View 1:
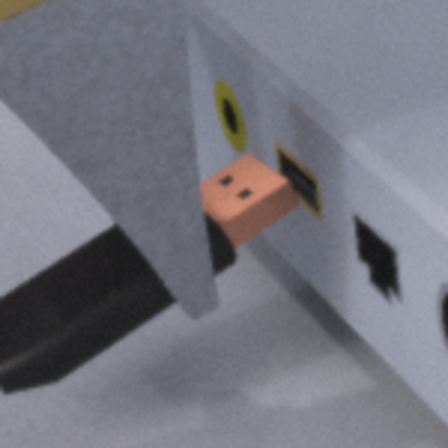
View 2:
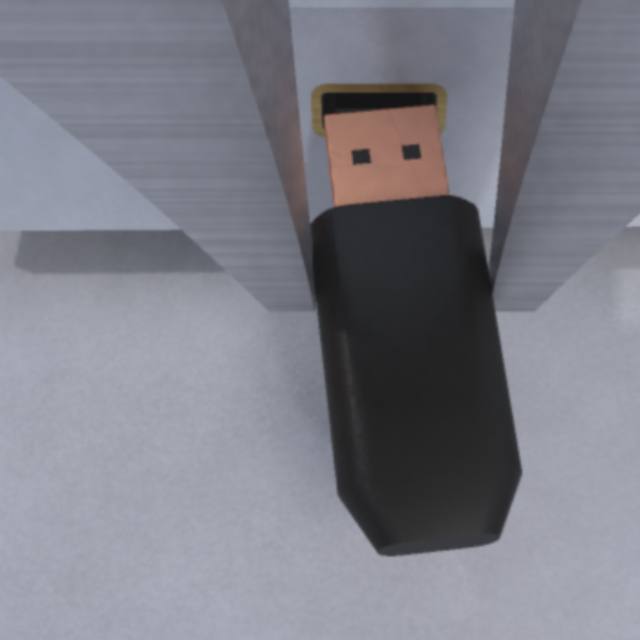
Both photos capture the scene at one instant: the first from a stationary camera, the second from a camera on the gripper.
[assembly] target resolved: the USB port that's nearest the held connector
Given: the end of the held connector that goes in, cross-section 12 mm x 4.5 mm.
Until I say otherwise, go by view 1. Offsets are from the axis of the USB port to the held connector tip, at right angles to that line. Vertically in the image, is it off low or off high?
High
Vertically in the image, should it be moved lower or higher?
Lower
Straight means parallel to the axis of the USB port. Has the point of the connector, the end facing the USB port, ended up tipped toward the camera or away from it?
Toward the camera
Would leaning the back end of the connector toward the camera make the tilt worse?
No
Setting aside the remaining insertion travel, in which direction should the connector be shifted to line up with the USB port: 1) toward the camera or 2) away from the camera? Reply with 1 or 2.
2
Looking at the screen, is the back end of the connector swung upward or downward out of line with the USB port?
downward
